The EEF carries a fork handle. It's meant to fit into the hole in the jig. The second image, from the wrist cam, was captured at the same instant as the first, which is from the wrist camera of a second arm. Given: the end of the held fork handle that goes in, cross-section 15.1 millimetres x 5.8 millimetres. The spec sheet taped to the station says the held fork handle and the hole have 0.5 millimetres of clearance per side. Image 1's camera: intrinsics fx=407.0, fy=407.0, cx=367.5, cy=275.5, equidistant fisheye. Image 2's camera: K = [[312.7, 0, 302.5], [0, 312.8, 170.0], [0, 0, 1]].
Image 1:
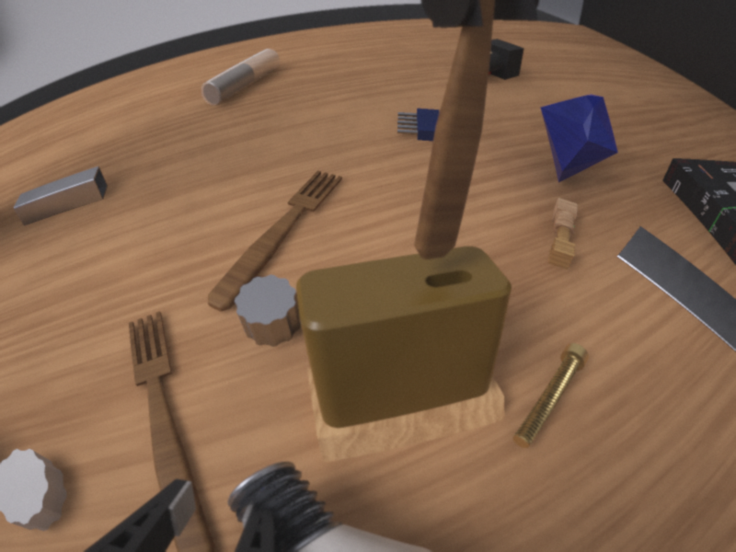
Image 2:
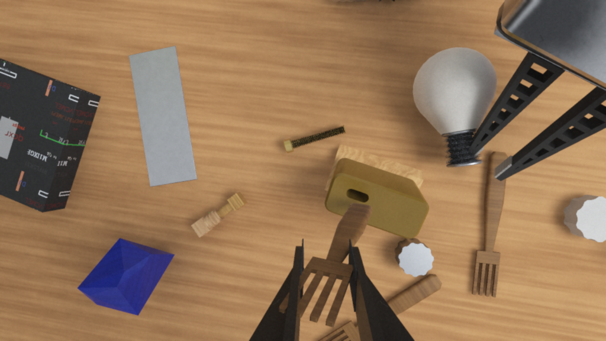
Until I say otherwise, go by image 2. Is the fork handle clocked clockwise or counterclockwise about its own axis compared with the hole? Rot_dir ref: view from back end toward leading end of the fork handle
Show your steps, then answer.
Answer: Across its leading end, its midline runs from [355, 205] to [368, 207]
Matched to the hole, that would run from [355, 203] to [368, 208]
So it's rolled about 14° counterclockwise
Final answer: counterclockwise
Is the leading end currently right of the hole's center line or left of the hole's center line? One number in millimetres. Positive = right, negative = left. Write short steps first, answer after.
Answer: Leading end at [361, 206], hole at [357, 195]
Gap along the axis ≈ 7.4 mm
Pushed straight in, it lands at [361, 202]
Its miss has a component of 4.3 px right
Scale that way ≈ 1.45 px/mm
Offset = 4.3 / 1.45 = 3.0 mm
Final answer: 3.0
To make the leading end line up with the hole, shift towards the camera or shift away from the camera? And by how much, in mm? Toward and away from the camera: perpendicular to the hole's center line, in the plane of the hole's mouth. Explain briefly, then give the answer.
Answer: Image 2: leading end at [361, 206], hole at [357, 195]
Image 1: leading end at [432, 255], hole at [448, 278]
Let g be the gap along the axis, d the offset away from image 2's camera, and s the offset to the right in image 2
s ≈ 3.0 mm
In image 2 it looks 7.2 mm out along the axis: 0.32 g + 0.95 d - 0.02 s = 7.2
In image 1 it looks 7.0 mm out along the axis: 0.81 g + 0.42 d - 0.4 s = 7.0
Solving: g = 7.5 mm, d = 5.1 mm
Final answer: 5.1 mm towards
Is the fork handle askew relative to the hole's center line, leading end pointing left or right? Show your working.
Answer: Leading end at [361, 206]
50 mm back along its center line: [347, 233]
If it were straight, that would be at [362, 240]
The difference has a component of 14.8 px left
At about 1.91 px/mm, that's 14.8 / 1.91 = 7.7 mm
Its back end leans asin(7.7 / 50) = 9° that way, so its leading end points right
Final answer: right
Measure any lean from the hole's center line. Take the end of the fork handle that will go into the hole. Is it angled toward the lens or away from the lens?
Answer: Away from the lens
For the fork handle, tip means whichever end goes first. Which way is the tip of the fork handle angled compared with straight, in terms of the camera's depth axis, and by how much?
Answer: Away from the camera, 3°
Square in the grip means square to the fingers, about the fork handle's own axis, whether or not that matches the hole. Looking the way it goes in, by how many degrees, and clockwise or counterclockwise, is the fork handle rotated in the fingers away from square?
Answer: It's rotated 4° clockwise away from square.
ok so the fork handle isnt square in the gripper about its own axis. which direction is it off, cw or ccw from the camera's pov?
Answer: cw
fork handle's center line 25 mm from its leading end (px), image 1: [448, 183]
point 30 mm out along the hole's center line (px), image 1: [454, 194]
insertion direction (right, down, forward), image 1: [0.05, 0.81, 0.58]
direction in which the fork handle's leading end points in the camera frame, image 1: [-0.11, 0.83, 0.55]
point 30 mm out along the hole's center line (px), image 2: [357, 211]
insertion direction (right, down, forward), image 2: [0.17, -0.25, 0.95]
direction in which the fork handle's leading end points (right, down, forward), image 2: [0.32, -0.19, 0.93]
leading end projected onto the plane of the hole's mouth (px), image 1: [432, 274]
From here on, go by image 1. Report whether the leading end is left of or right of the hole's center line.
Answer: left
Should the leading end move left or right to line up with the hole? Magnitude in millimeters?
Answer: 5.7 mm right
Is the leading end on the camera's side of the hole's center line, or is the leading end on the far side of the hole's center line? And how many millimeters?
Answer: 1.8 mm to the far side
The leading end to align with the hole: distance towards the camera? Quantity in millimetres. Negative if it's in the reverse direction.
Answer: 1.8
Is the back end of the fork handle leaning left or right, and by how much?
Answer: Right, 9°
